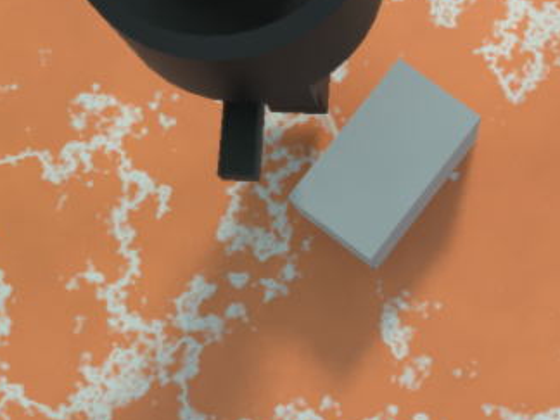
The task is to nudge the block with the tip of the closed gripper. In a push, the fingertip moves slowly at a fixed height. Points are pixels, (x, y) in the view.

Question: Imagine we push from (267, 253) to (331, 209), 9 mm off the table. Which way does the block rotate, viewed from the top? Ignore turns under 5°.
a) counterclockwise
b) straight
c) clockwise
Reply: b
